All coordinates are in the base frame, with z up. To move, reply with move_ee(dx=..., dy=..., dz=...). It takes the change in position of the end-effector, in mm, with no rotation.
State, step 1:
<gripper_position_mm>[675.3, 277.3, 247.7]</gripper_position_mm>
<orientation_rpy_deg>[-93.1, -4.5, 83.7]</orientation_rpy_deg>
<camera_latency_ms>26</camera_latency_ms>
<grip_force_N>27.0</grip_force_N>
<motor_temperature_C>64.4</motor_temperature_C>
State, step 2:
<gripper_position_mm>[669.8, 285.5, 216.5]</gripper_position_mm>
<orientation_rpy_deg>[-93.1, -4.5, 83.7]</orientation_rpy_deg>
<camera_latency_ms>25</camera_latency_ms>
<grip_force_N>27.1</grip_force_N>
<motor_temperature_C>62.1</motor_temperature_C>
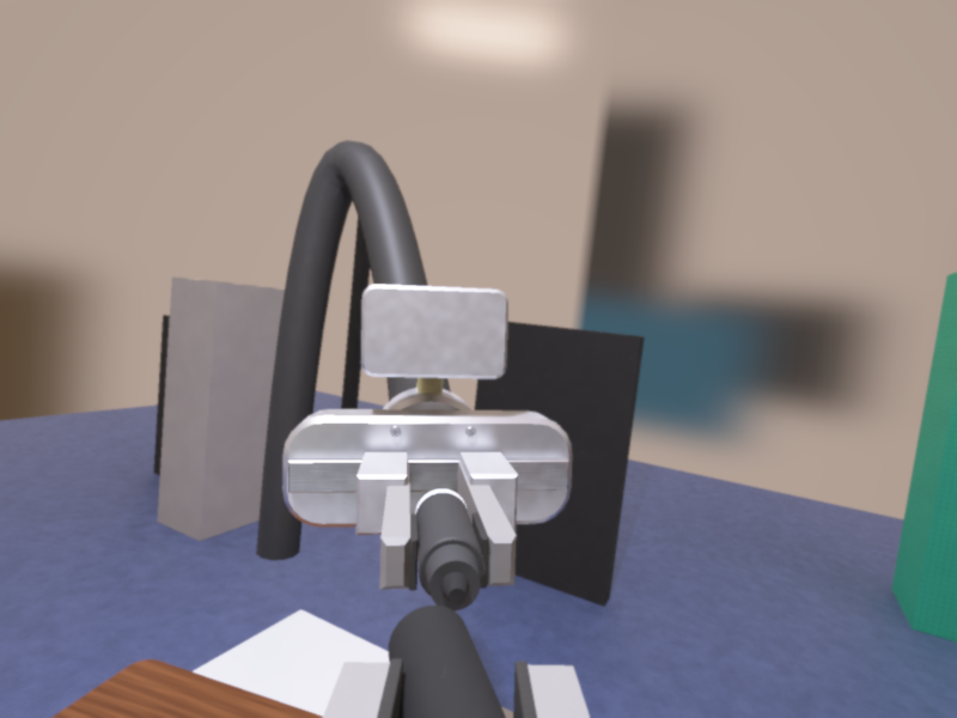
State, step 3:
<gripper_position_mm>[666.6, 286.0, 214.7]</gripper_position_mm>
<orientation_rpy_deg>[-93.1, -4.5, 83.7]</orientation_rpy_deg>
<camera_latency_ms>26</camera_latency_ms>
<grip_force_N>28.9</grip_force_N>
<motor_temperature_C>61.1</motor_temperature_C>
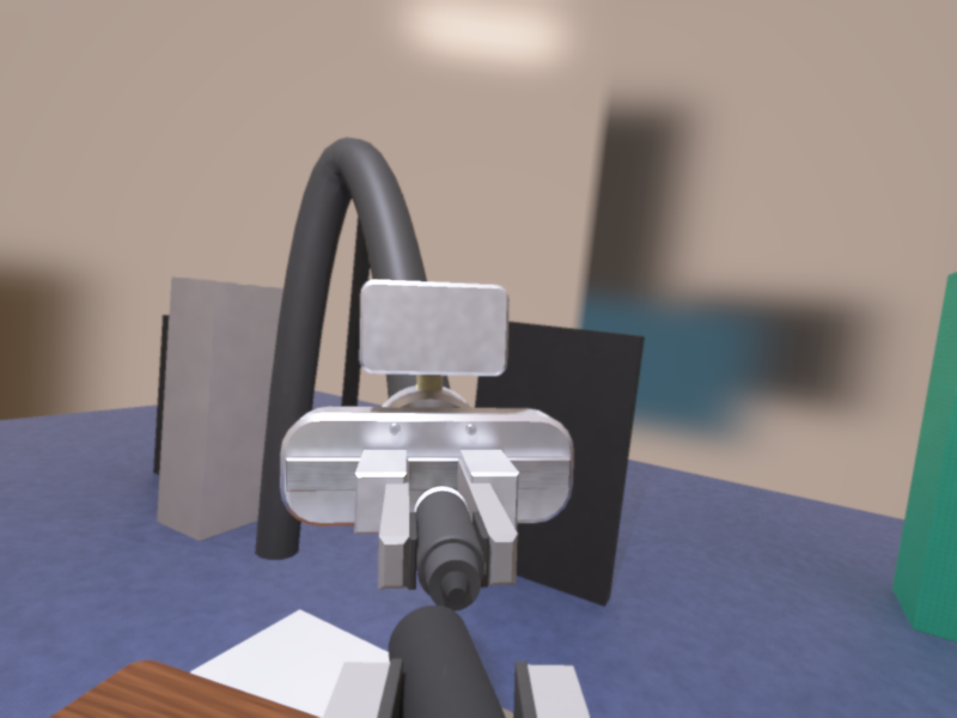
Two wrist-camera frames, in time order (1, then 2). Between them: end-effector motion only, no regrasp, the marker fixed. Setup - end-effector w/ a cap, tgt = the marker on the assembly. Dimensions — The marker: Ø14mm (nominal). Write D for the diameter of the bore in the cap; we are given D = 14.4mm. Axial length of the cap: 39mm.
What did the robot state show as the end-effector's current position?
[666.6, 286.0, 214.7]
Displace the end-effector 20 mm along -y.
move_ee(dx=0.0, dy=-20.0, dz=0.0)
